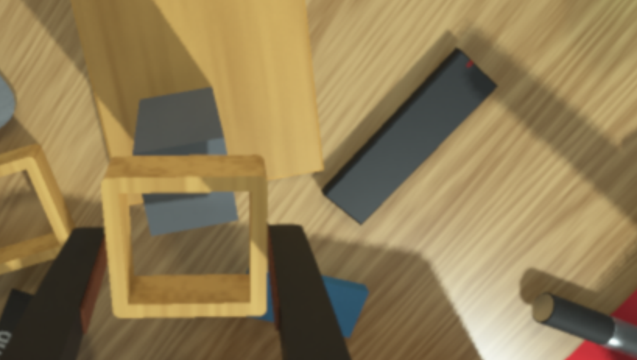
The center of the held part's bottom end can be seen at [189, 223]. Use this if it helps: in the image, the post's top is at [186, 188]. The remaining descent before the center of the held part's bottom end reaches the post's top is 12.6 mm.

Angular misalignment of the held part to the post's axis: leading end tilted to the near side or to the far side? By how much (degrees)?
near side, 1 degree
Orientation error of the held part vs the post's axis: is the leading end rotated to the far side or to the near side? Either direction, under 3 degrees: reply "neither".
neither
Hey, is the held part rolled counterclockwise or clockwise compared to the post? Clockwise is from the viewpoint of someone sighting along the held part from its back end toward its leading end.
clockwise
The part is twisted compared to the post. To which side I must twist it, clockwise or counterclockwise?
Counterclockwise
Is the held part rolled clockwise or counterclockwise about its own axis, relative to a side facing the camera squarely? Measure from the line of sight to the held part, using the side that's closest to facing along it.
counterclockwise
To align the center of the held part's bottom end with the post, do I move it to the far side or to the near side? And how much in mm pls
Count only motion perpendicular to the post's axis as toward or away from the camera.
near side, 2.7 mm
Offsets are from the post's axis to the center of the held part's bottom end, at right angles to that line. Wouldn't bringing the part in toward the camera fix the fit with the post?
Yes
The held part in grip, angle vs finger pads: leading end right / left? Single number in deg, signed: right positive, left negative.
0
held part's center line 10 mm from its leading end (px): [187, 248]
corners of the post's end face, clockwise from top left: [132, 154], [224, 137], [238, 220], [151, 236]
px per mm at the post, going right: 4.5
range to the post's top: 15.1 cm
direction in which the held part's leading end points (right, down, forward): [-0.02, -0.42, 0.91]
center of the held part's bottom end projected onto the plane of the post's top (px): [188, 199]
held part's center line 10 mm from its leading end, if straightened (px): [191, 246]
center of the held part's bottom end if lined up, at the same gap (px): [188, 212]
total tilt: 5 degrees
